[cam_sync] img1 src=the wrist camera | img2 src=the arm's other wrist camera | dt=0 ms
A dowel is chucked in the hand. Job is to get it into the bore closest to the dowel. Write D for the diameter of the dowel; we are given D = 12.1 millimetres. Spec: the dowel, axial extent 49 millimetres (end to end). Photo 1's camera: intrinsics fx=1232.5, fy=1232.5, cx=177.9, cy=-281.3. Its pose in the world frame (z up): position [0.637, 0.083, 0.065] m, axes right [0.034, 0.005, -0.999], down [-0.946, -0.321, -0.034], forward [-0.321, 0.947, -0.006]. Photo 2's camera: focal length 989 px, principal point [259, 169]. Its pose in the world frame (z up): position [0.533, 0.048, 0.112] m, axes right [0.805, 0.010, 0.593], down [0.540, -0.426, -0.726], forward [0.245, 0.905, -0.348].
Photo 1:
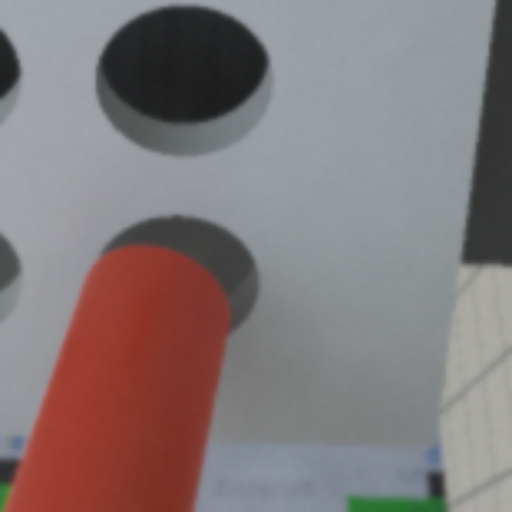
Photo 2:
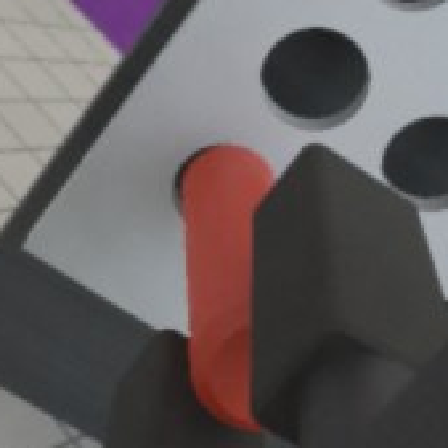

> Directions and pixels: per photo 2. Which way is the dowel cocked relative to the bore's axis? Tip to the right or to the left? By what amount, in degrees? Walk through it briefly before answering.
Tip at [229, 187]
30 mm back along its center line: [247, 279]
If it were straight, that would be at [217, 320]
The difference has a component of 25.7 px to the right
At about 10.07 px/mm, that's 25.7 / 10.07 = 2.6 mm
Its rear end leans asin(2.6 / 30) = 5° that way, so its tip points to the left
Answer: left, 5 degrees
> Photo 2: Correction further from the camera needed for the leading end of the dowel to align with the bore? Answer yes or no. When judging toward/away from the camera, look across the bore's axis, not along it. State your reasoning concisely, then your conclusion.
Photo 2: tip at [229, 187], bore at [224, 192]
Photo 1: tip at [158, 293], bore at [175, 283]
Let g be the gap along the axis, d the offset away from photo 2's camera, and s the offset to the right in photo 2
s ≈ 0.6 mm
In photo 2 it looks -0.7 mm out along the axis: 0.45 g + 0.89 d = -0.7
In photo 1 it looks 0.7 mm out along the axis: 0.69 g - 0.36 d - 0.63 s = 0.7
Solving: g = 0.9 mm, d = -1.2 mm
Answer: yes
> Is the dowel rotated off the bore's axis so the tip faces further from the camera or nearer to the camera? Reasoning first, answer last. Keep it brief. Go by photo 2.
If it were straight, the dowel would be seen about 26° from end-on
It's seen about 18° from end-on
Its rear end leans 26 - 18 = 8° nearer to the camera, so its tip points further from the camera
Answer: further
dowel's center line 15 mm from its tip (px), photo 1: [115, 457]
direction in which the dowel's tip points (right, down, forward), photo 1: [0.19, -0.32, 0.93]
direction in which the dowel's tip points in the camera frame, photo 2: [-0.09, -0.28, 0.95]
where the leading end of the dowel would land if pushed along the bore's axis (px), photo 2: [229, 184]
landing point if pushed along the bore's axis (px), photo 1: [159, 284]
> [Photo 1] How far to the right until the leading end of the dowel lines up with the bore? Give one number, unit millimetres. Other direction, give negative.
1.4
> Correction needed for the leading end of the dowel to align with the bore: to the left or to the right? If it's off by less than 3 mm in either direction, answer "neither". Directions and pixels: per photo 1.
neither
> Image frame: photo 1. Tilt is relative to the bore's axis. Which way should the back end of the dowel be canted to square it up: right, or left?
It should be canted right.
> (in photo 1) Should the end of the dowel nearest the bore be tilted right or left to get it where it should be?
left
